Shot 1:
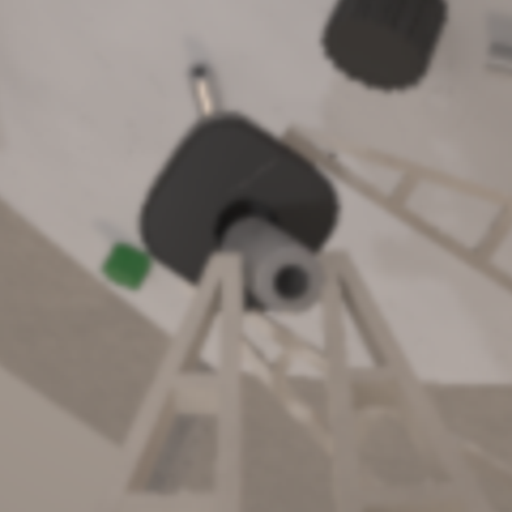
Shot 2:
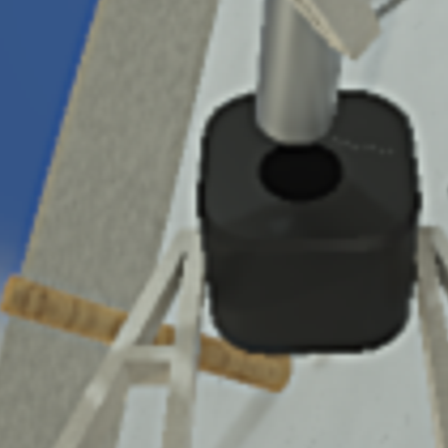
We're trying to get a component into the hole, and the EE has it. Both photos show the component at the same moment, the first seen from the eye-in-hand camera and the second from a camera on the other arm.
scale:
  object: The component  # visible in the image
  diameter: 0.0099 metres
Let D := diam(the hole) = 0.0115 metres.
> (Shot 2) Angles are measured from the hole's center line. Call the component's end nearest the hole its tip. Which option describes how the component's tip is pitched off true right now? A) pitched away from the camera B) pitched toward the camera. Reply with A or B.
A
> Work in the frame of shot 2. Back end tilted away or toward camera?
toward
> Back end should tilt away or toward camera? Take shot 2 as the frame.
away
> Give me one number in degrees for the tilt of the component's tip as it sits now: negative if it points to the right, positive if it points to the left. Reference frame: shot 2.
+5.3°
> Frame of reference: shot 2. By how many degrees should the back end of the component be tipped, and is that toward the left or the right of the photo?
5.3°, toward the left.
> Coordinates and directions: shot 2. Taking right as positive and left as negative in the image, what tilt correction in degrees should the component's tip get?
5.3°
